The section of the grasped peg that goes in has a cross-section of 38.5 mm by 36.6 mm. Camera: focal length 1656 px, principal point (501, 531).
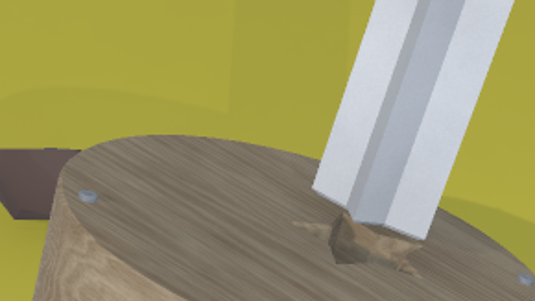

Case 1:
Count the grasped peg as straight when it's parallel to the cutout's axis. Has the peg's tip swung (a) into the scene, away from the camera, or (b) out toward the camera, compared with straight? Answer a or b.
b
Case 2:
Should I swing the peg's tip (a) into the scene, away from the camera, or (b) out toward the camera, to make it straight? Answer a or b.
a
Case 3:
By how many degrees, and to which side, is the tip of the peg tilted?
2.3° to the left
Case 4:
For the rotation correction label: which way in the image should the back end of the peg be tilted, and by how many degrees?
Left, 2.3°
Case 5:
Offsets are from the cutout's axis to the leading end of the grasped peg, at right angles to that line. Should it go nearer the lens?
Yes
